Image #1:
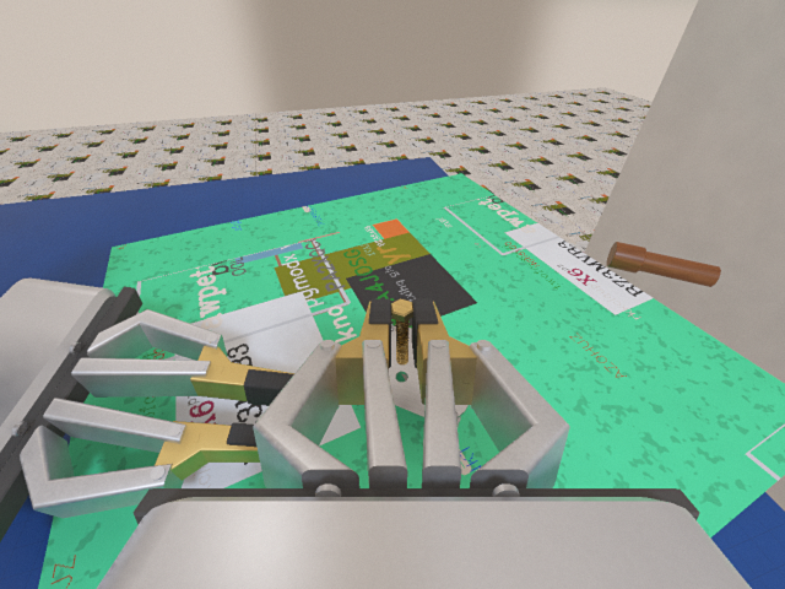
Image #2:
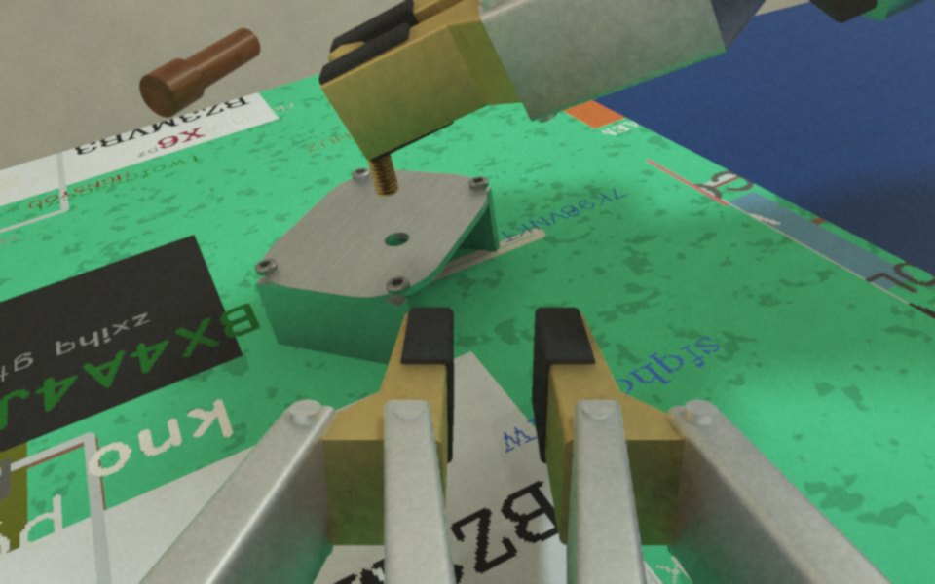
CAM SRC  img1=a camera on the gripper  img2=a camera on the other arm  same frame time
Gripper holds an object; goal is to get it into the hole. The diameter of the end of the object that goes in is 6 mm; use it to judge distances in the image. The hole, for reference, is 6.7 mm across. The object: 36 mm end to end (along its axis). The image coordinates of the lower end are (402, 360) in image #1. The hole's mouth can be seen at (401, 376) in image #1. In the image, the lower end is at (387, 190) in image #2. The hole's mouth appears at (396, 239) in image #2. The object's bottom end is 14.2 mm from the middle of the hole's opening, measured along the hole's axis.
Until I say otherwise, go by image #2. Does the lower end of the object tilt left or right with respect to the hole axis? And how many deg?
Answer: Right, 1.3 deg
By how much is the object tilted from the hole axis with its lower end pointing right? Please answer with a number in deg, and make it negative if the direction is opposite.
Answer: 1.3
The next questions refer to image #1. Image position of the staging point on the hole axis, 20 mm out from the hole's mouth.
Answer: (402, 352)
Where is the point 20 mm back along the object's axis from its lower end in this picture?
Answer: (402, 332)
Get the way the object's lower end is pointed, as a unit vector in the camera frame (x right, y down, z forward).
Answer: [0.03, 0.76, 0.65]
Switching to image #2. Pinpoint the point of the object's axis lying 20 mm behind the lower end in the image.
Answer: (368, 117)
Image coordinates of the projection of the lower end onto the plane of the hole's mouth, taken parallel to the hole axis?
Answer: (399, 239)
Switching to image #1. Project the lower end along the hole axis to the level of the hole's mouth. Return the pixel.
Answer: (401, 377)
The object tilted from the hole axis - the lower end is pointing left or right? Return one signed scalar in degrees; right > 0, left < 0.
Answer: 1.6
